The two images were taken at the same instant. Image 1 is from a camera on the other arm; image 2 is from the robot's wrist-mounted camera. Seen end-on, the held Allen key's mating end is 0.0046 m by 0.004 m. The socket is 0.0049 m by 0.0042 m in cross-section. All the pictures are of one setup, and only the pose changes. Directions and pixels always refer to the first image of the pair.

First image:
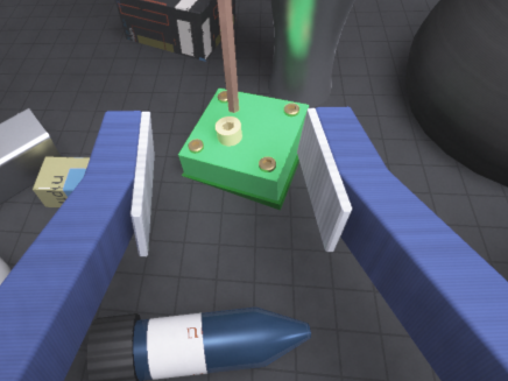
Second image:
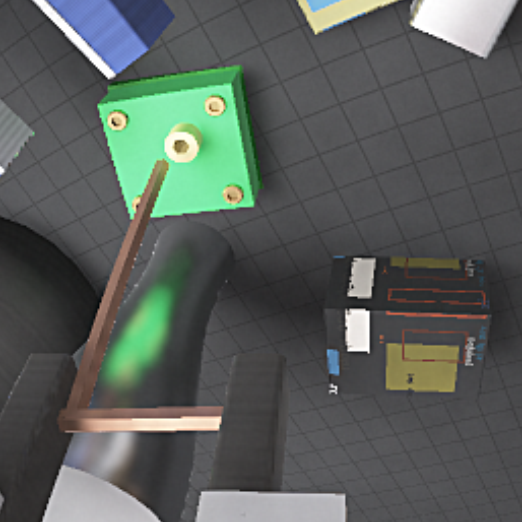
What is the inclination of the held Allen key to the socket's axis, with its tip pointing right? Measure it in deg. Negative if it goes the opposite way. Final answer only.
-3
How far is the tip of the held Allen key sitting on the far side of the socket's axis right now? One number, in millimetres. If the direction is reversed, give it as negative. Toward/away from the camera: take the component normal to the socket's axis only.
-1.2
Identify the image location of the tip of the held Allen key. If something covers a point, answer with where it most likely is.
[233, 109]
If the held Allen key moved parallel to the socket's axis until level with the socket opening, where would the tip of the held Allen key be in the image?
[236, 126]
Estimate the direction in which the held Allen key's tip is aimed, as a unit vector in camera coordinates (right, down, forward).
[0.13, 0.72, 0.68]
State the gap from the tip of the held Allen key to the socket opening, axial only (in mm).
9.1 mm

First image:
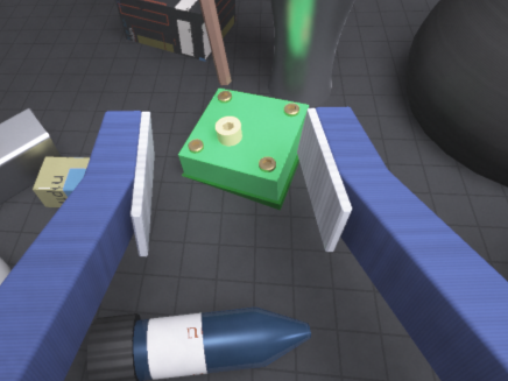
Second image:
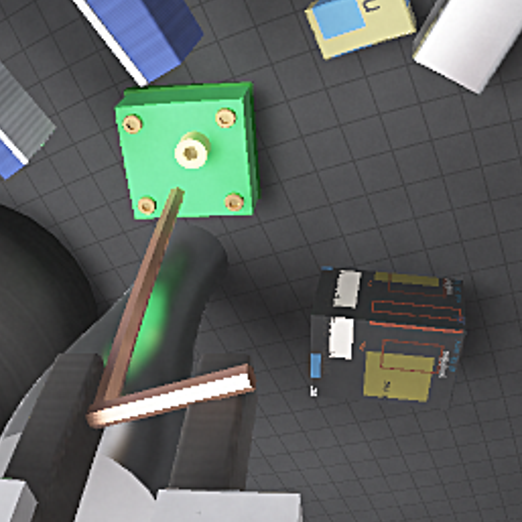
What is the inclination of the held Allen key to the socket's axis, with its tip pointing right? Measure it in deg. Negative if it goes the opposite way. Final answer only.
2
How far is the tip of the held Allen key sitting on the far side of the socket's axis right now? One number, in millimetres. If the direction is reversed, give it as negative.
3.0
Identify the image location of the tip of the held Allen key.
[225, 82]
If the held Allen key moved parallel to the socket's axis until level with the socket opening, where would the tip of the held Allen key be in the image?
[231, 119]
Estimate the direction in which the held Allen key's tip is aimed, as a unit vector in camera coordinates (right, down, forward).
[0.22, 0.66, 0.72]
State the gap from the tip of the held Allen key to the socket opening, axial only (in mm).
19.4 mm
